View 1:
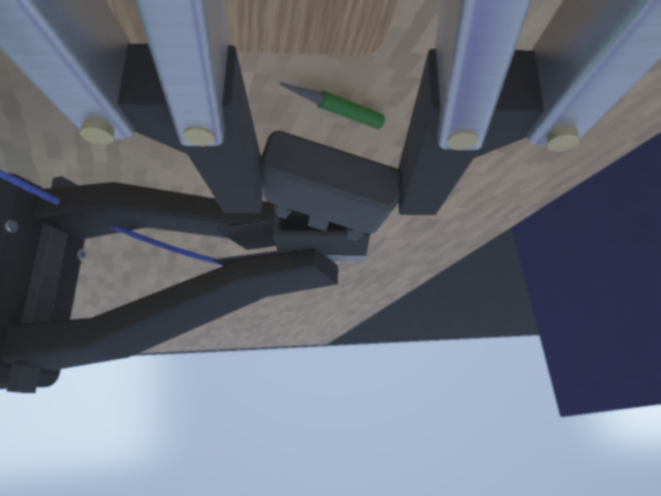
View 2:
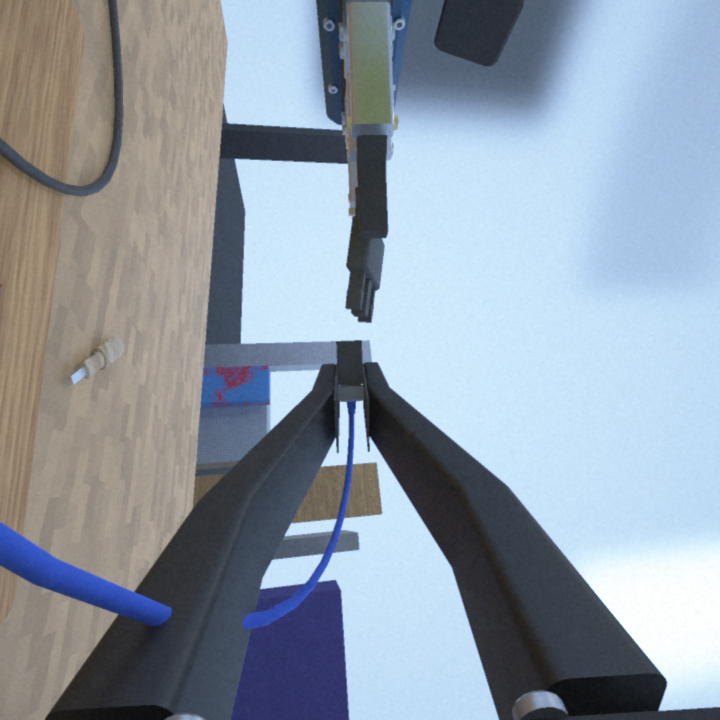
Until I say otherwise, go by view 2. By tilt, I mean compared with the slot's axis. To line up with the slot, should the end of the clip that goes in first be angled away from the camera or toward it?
away
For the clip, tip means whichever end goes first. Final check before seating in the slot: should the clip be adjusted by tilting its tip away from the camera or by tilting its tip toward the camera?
It should be adjusted by tilting its tip 5° away from the camera.
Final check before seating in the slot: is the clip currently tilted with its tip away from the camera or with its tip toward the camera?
It is tilted with its tip 5° toward the camera.
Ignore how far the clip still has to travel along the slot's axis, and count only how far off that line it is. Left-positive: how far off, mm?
-4.8 mm
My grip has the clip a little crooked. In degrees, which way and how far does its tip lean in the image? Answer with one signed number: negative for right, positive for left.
9°
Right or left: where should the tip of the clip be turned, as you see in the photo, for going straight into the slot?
right
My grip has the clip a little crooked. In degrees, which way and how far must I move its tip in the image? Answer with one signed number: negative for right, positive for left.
-9°
